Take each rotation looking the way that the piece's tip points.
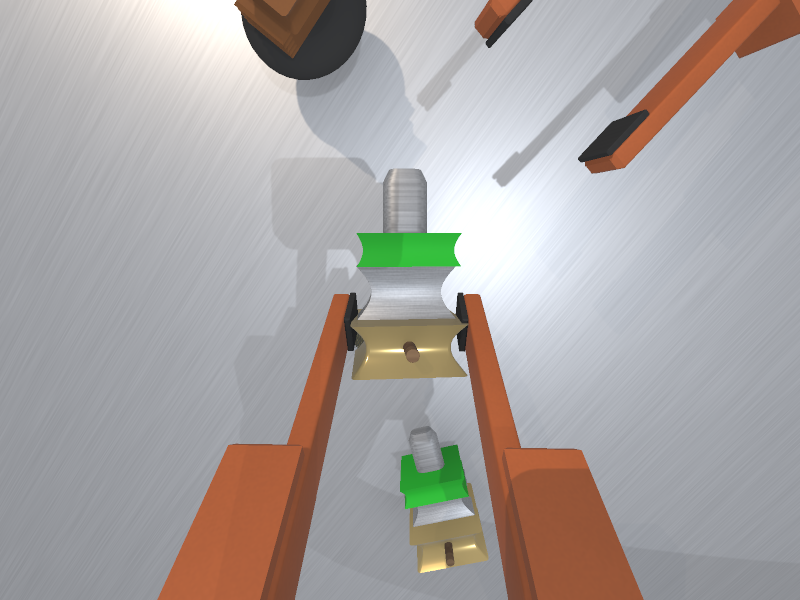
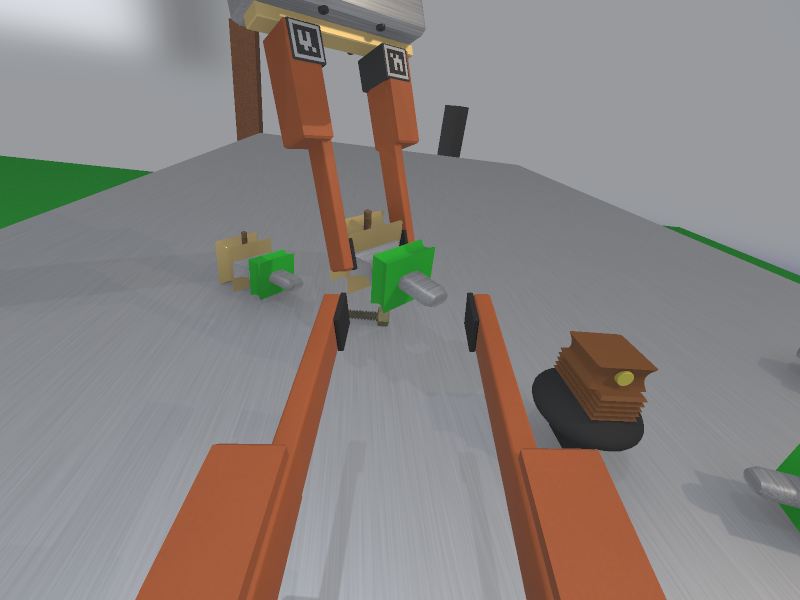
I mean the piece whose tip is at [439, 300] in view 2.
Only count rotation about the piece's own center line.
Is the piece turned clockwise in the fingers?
Yes
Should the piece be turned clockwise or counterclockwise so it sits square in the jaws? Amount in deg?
Counterclockwise, 7°
